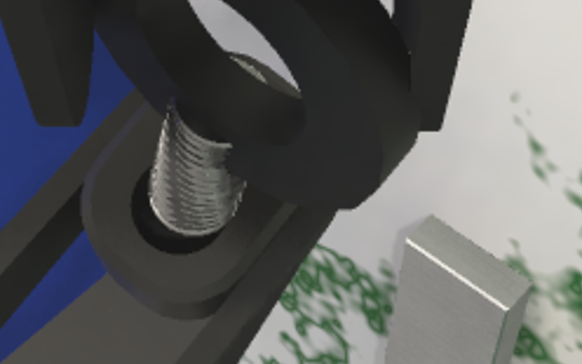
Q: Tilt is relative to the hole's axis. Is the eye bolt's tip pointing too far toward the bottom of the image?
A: Yes

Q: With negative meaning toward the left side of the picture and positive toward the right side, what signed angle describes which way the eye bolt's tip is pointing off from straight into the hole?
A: -7.7°

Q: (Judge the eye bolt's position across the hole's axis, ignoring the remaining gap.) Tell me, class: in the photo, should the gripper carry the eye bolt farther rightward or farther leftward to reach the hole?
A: It should carry it farther leftward.
